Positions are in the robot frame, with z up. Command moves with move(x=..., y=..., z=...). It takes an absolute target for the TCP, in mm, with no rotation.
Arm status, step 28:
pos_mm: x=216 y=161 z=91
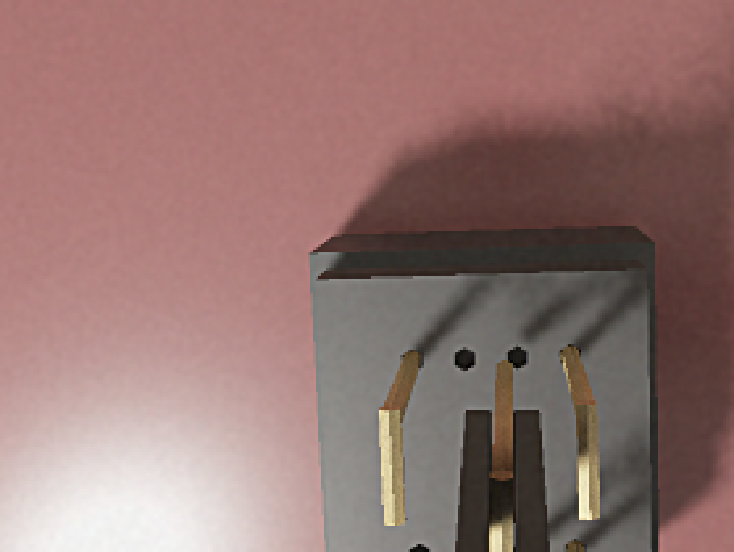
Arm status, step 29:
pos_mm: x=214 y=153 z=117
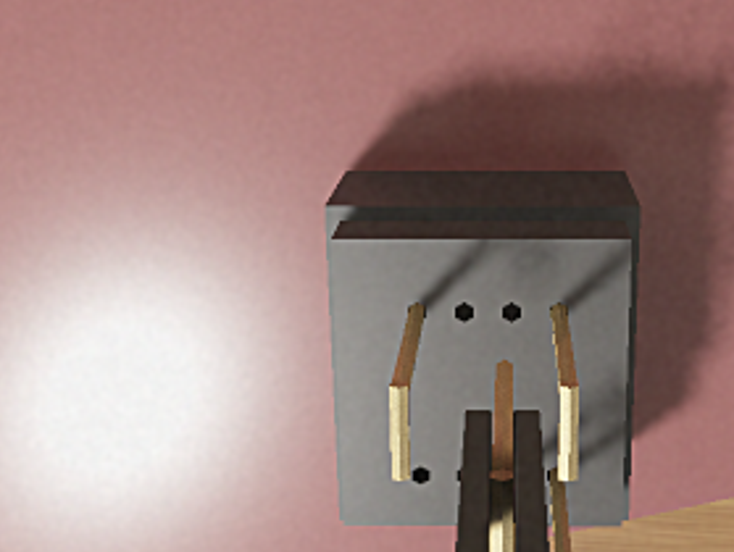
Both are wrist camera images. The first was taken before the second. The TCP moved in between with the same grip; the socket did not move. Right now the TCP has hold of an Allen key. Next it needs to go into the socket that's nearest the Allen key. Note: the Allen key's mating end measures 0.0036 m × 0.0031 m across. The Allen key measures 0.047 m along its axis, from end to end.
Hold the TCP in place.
move(x=214, y=153, z=117)
